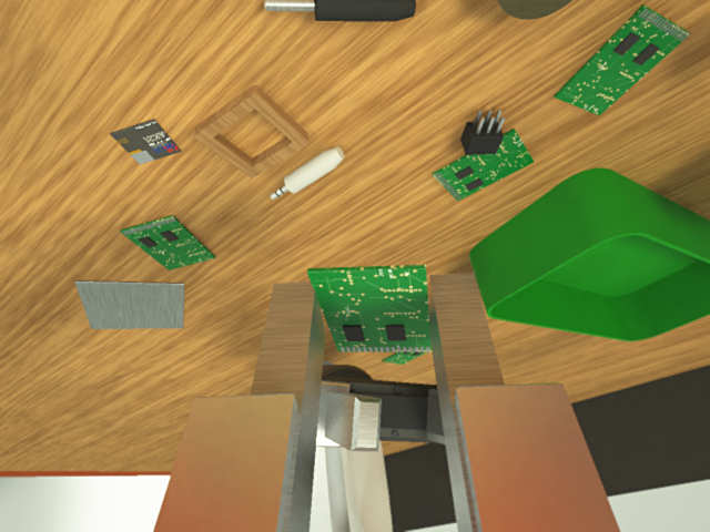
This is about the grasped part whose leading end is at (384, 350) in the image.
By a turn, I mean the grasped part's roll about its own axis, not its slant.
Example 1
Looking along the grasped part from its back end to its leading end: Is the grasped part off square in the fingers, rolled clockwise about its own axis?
yes
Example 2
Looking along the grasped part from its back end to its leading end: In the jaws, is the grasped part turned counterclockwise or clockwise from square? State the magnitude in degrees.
clockwise, 5°
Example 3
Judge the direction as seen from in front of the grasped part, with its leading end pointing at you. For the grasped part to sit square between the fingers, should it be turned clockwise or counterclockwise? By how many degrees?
clockwise, 5°
